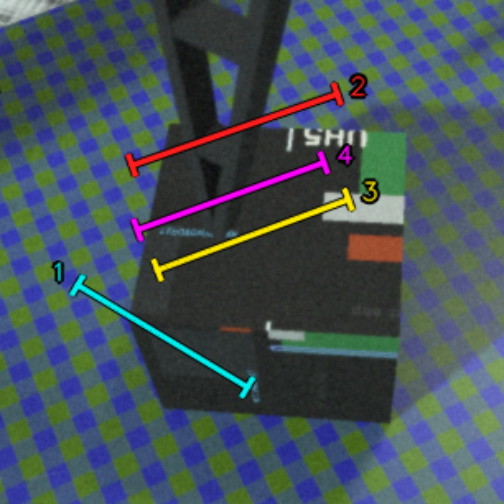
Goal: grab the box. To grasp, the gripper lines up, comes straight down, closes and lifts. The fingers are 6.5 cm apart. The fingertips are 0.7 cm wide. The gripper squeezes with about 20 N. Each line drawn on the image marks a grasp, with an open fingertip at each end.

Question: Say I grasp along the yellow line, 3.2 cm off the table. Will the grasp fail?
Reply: Yes.
